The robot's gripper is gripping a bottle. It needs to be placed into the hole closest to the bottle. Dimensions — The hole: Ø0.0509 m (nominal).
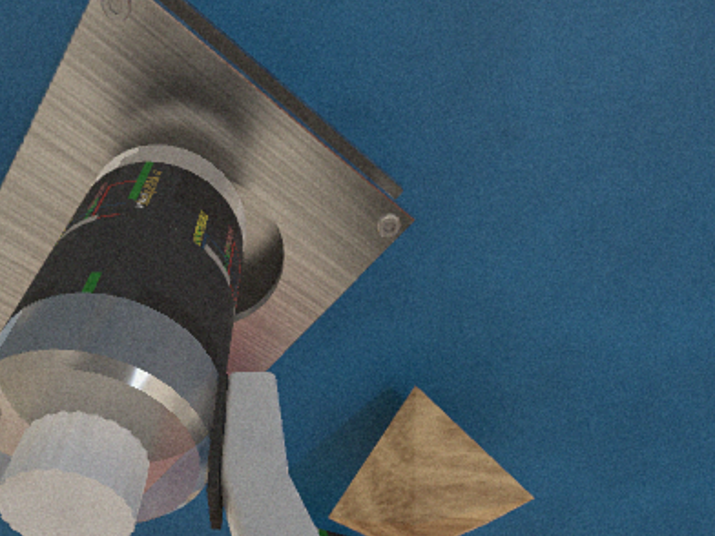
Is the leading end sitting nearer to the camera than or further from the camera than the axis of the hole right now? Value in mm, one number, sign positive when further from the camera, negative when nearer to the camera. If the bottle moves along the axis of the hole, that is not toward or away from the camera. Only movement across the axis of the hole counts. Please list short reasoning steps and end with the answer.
Leading end at x=169, y=221, hole at x=200, y=256
Gap along the axis ≈ 7.6 mm
Pushed straight in, it lands at x=173, y=209
Its miss has a component of 38.3 px nearer to the camera
Scale that way ≈ 3.11 px/mm
Offset = 38.3 / 3.11 = 12.3 mm
Final answer: -12.3
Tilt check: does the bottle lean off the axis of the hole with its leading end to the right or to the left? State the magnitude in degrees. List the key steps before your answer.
Leading end at x=169, y=221
50 mm back along its center line: x=131, y=328
If it were straight, that would be at x=140, y=327
The difference has a component of 7.8 px to the left
At about 4.81 px/mm, that's 7.8 / 4.81 = 1.6 mm
Its rear end leans asin(1.6 / 50) = 2° that way, so its leading end points to the right
Final answer: 2 deg right
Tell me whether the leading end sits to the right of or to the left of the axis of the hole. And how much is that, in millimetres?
10.5 mm left
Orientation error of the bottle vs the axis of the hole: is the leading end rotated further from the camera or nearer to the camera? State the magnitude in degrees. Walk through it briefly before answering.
Leading end at x=169, y=221
50 mm back along its center line: x=131, y=328
If it were straight, that would be at x=140, y=327
The difference has a component of 3.1 px further from the camera
At about 3.74 px/mm, that's 3.1 / 3.74 = 0.8 mm
Its rear end leans asin(0.8 / 50) = 1° that way, so its leading end points nearer to the camera
Final answer: 1 deg nearer
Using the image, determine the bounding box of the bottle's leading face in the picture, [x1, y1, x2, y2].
[98, 150, 239, 282]
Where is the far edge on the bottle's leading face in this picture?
x=157, y=280
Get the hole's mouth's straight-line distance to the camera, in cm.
18.8 cm
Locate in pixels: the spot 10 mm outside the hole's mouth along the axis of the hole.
x=196, y=274
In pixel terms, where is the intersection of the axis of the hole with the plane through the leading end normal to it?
x=197, y=269
